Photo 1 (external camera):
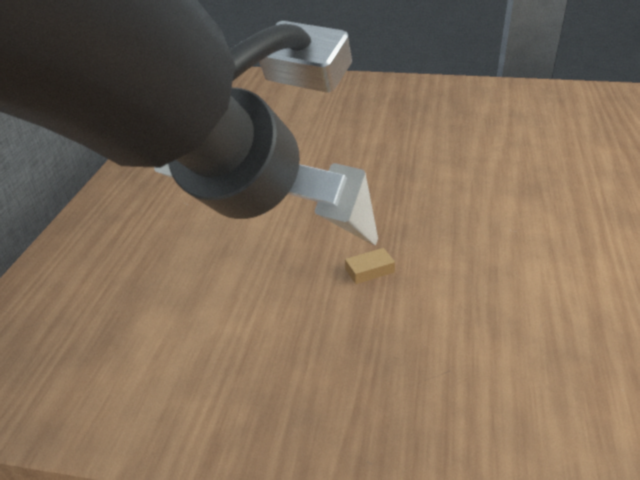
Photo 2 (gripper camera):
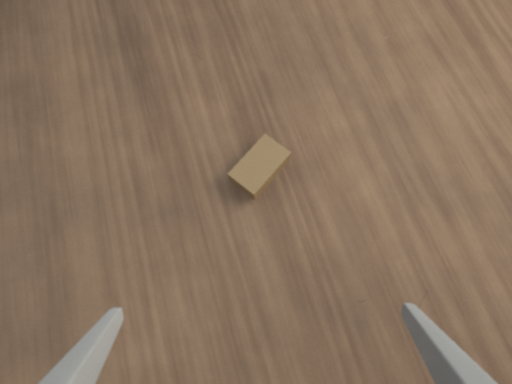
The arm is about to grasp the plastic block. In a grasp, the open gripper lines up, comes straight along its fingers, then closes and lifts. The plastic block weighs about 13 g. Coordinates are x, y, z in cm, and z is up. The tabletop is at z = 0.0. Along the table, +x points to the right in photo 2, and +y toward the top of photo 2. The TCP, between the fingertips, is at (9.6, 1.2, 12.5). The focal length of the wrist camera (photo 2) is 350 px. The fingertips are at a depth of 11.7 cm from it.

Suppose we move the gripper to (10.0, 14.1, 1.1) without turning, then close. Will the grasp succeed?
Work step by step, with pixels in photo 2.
Open fingertips: (204, 136) and (326, 134)
Their height above the table: 1.1 cm
Way in: clear.
The fingers overlap it by 0.6 cm from their tips.
They meet a corner or a slope.
That's too steep for friction to hold.
Answer: No
